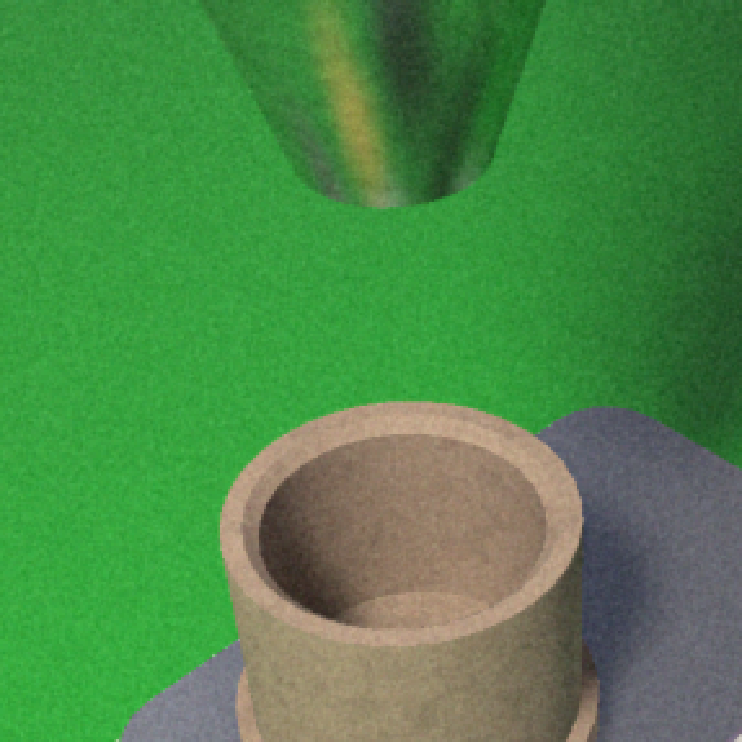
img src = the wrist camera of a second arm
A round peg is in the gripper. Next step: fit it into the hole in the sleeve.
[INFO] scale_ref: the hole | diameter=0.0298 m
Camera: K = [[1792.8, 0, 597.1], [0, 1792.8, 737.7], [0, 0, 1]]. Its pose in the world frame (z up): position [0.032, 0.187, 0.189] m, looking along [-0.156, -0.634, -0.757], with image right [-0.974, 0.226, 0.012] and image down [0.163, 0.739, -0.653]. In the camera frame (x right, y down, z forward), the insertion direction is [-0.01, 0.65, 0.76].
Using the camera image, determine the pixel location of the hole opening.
[402, 516]
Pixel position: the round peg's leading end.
[392, 153]
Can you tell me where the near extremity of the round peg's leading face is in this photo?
[397, 207]
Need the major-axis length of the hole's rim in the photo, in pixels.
290 px
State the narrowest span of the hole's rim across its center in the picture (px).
194 px
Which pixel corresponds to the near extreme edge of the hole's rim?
[410, 618]
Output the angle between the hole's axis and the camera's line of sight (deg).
48°
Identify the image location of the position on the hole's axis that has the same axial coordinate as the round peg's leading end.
[364, 124]
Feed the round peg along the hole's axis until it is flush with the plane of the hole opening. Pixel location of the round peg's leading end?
[425, 546]
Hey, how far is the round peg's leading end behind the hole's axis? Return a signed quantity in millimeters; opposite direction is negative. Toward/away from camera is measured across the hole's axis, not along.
-5
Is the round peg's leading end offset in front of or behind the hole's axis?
in front
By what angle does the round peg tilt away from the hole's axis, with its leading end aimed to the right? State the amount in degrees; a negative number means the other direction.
1
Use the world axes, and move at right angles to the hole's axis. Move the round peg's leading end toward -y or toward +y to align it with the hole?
-y
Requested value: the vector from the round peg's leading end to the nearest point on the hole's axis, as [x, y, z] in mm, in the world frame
[1.6, -5.0, 0.0]
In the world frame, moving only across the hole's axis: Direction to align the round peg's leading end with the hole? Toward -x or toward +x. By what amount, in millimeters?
+x, 2 mm
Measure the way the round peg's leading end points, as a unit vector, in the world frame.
[-0.01, 0.04, -1.00]
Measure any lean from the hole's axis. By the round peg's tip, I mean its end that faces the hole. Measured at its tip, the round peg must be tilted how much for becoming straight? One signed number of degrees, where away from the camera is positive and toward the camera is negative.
+2°
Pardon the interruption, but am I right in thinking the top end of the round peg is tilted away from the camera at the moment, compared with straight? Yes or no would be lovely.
Yes
